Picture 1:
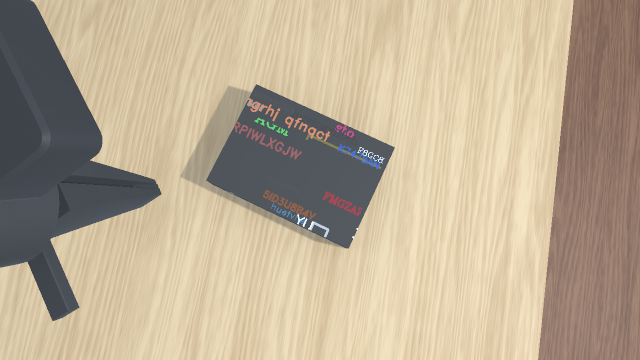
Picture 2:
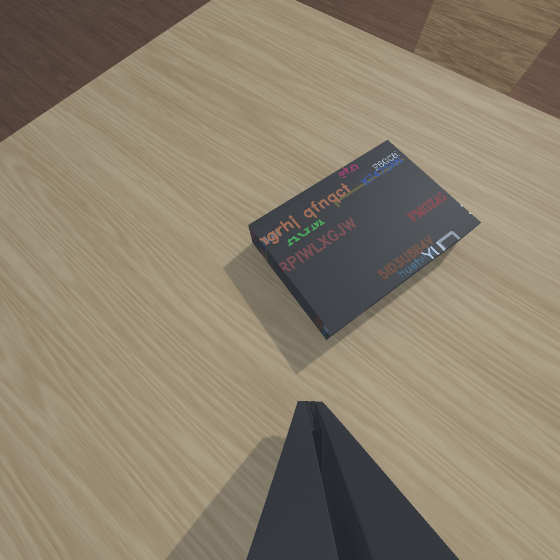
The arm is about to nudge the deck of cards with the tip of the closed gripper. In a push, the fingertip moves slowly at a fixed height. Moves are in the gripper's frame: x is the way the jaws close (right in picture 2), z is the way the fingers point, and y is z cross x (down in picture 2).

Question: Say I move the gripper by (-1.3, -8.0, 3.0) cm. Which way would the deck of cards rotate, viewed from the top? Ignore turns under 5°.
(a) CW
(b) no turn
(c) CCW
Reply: a
